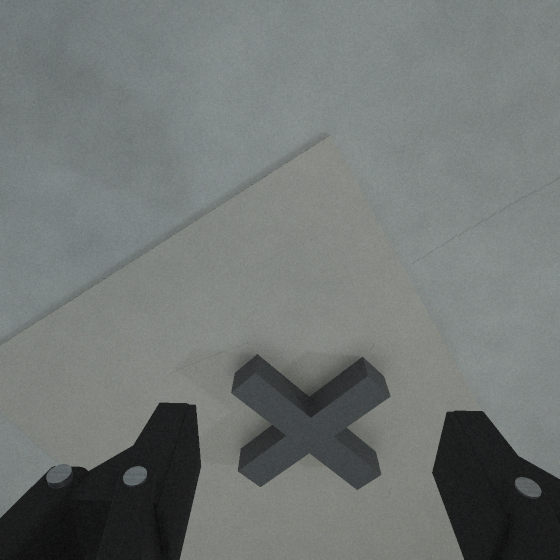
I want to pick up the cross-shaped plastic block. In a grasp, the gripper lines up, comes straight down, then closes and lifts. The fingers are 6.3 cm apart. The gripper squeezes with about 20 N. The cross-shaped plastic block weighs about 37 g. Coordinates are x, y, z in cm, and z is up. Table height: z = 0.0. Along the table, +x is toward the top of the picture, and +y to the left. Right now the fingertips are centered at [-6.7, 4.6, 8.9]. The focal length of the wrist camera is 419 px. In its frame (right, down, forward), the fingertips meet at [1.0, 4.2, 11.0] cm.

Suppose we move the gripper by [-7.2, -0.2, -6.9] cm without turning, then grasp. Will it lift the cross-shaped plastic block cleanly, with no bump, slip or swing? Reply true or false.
false

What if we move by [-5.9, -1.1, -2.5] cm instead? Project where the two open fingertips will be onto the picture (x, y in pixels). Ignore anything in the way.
[253, 502] and [421, 507]

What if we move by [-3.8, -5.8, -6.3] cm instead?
[367, 393] and [512, 397]
